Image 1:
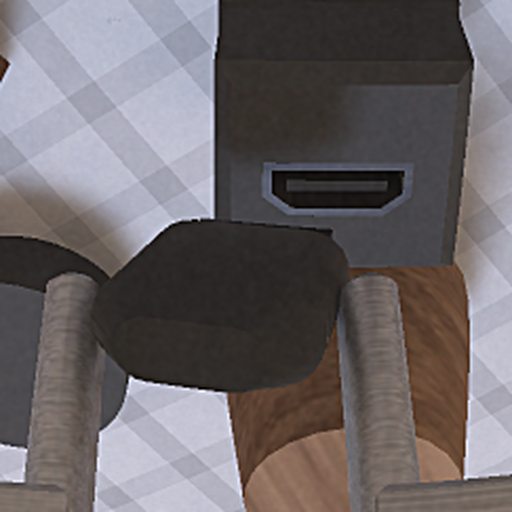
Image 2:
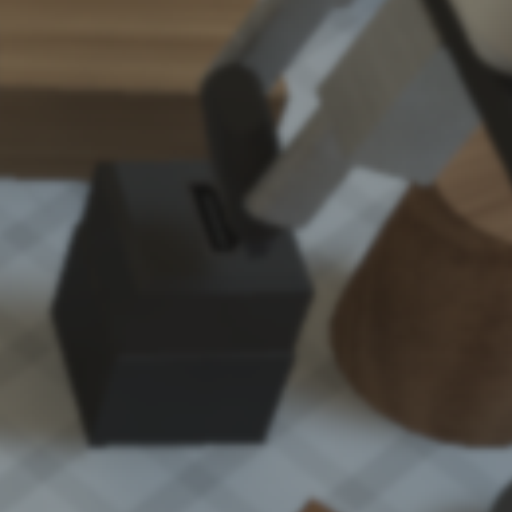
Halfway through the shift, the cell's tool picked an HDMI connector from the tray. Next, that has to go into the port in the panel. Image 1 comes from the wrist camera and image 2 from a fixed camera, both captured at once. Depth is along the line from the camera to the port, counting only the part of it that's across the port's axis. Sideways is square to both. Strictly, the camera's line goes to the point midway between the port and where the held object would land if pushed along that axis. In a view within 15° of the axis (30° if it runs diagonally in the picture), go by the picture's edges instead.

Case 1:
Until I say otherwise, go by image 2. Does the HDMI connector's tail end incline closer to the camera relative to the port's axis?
yes
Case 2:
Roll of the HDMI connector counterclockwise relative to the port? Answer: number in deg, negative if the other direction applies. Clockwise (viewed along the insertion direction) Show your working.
Across its tip, its midline runs from (238, 221) to (267, 215)
Matched to the port, that would run from (238, 221) to (267, 215)
So it's rolled about 0°
Answer: 0
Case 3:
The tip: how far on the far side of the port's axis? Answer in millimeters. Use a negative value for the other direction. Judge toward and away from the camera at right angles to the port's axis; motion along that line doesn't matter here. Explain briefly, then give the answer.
Image 2: tip at (252, 218), port at (216, 218)
Image 1: tip at (266, 243), port at (337, 189)
Let g be the gap along the axis, d the offset away from image 2's camera, and s the offset to the right in image 2
s ≈ 5.1 mm
In image 2 it looks 1.6 mm out along the axis: 0.72 g + 0.7 d = 1.6
In image 1 it looks -7.8 mm across the axis (right is positive): 0.84 d - 0.54 s = -7.8
Solving: g = 8.1 mm, d = -6.0 mm
Answer: -6.0
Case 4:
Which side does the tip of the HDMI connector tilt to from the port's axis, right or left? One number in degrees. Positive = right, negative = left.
13
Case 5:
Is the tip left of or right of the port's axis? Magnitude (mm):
5.1 mm right
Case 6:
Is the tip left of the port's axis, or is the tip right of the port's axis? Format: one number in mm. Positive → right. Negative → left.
5.1
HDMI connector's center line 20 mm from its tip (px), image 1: (226, 301)
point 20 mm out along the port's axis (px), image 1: (344, 298)
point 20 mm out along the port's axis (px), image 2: (246, 127)
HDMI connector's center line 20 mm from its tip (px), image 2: (244, 149)
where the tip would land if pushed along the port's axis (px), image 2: (240, 254)
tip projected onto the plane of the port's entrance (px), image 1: (267, 202)
